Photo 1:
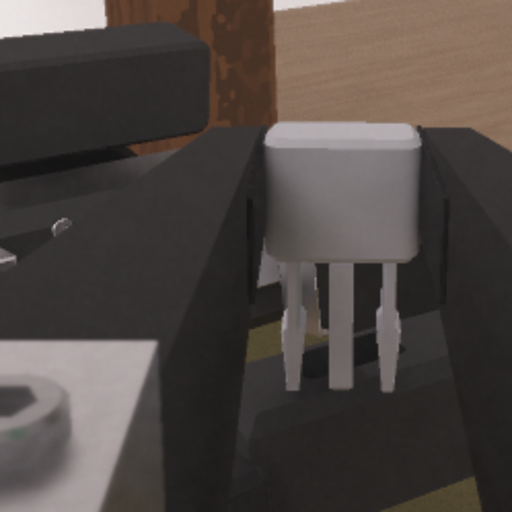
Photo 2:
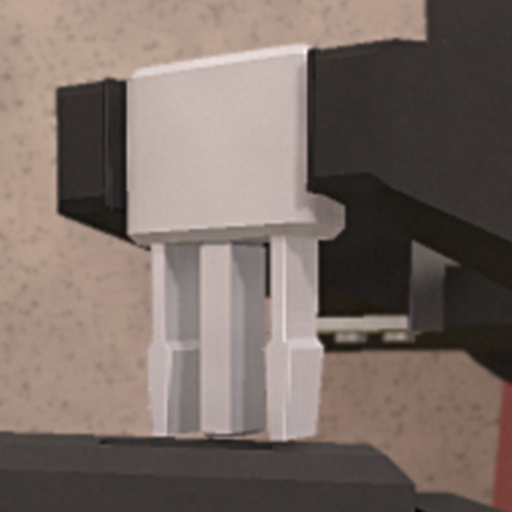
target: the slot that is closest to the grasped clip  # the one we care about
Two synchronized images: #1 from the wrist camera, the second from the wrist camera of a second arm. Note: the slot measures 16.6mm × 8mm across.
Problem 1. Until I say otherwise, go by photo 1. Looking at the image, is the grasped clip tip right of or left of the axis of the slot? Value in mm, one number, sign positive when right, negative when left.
-1.0
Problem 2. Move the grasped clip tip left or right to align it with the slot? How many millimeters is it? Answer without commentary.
1.0 mm right
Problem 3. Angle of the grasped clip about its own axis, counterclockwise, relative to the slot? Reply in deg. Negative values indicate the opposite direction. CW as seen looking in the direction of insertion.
-28.7
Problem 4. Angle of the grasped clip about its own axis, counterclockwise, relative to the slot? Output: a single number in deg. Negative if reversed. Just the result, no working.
-28.7
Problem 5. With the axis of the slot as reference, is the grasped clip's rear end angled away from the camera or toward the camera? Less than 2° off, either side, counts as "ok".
ok
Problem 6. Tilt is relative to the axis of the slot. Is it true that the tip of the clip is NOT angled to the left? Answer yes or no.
no
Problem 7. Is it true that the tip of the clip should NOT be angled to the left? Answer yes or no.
yes
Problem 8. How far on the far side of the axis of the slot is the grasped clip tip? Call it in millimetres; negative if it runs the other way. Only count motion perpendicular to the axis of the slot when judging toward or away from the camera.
-7.7
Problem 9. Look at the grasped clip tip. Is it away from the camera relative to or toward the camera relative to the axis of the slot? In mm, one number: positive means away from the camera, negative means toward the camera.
-7.7
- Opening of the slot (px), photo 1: (346, 354)
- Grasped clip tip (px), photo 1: (340, 377)
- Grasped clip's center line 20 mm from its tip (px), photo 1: (342, 243)
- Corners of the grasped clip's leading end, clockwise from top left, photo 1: (290, 364), (391, 365), (393, 391), (287, 390)
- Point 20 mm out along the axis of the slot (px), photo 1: (343, 226)
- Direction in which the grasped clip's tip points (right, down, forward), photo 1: [-0.02, 0.96, 0.28]
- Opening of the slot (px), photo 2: (187, 444)
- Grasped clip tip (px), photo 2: (233, 435)
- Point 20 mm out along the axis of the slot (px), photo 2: (195, 229)
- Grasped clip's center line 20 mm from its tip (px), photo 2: (233, 229)
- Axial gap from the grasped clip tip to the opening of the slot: 0.5 mm
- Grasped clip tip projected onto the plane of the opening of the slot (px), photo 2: (232, 440)
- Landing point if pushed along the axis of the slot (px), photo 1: (340, 380)
